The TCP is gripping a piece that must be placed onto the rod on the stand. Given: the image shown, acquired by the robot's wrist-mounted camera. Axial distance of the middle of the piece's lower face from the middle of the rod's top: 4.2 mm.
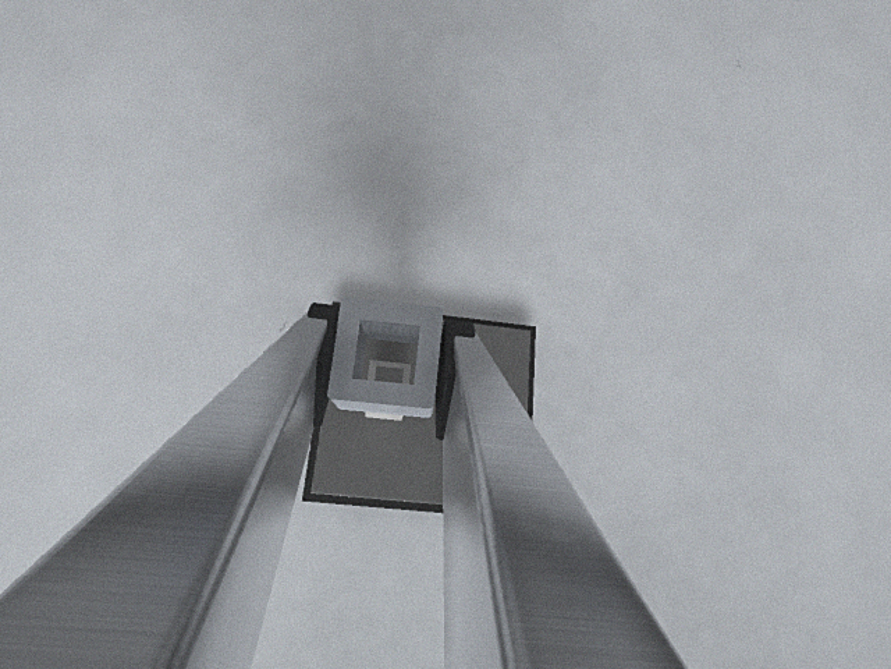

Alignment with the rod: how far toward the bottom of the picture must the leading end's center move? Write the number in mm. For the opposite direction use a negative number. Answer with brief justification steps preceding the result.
Leading end at (389, 367), rod at (388, 380)
Gap along the axis ≈ 4.2 mm
Pushed straight on, it lands at (389, 370)
Its miss has a component of 9.8 px toward the top of the picture
Scale that way ≈ 3.6 px/mm
Offset = 9.8 / 3.6 = 2.7 mm
Answer: +2.7
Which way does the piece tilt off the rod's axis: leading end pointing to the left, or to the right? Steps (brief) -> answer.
Leading end at (389, 367)
10 mm back along its center line: (388, 359)
If it were straight, that would be at (391, 357)
The difference has a component of 3.0 px to the left
At about 4.05 px/mm, that's 3.0 / 4.05 = 0.7 mm
Its upper end leans asin(0.7 / 10) = 4° that way, so its leading end points to the right
Answer: Right
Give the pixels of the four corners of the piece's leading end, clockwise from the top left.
(349, 318), (440, 327), (431, 418), (336, 409)
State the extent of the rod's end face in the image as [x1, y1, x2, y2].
[373, 365, 403, 395]
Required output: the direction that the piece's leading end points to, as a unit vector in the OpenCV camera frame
[-0.06, 0.26, 0.96]
